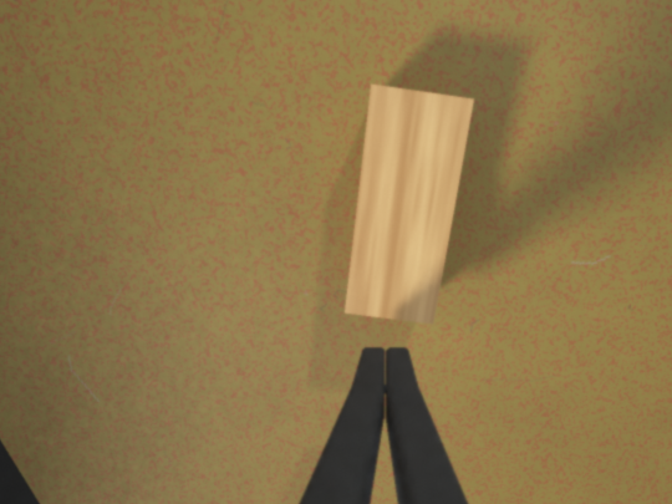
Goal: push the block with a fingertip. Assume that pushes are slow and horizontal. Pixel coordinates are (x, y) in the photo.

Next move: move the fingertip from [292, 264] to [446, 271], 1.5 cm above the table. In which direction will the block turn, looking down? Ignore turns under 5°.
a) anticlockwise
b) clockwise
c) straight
a

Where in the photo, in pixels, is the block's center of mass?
[403, 208]

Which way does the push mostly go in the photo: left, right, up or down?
right
